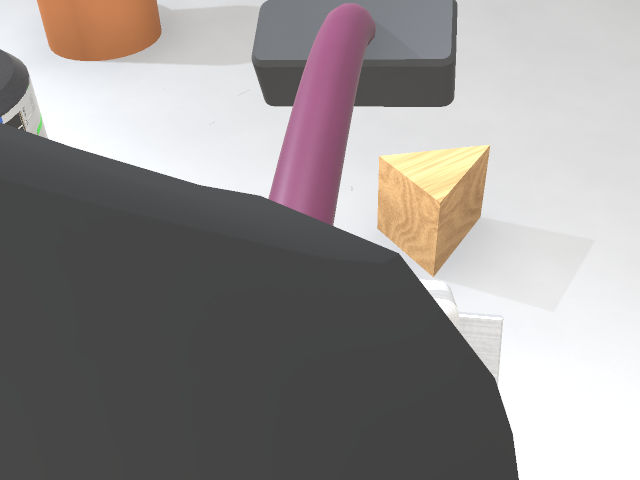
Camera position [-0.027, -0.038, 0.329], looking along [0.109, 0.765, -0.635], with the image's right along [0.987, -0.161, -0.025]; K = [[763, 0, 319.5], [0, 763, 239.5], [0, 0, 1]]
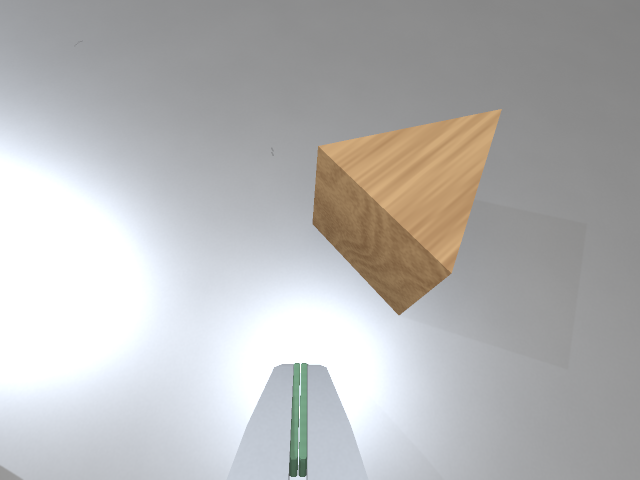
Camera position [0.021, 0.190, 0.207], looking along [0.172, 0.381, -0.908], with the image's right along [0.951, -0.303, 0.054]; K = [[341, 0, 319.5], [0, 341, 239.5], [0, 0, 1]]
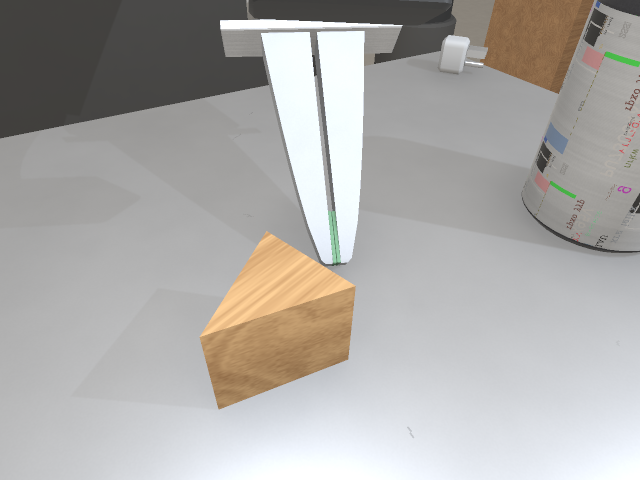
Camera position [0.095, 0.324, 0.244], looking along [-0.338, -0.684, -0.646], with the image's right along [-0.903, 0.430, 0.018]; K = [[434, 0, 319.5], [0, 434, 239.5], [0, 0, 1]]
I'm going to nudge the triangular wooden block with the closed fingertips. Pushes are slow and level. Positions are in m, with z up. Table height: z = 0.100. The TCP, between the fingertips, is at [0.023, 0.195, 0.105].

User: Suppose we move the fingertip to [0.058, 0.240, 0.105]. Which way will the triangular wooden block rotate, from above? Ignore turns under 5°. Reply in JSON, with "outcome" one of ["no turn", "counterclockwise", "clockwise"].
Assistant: {"outcome": "clockwise"}

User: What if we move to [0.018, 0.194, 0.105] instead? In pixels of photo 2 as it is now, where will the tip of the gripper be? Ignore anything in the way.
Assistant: [287, 382]

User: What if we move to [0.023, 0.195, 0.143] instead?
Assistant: [300, 358]
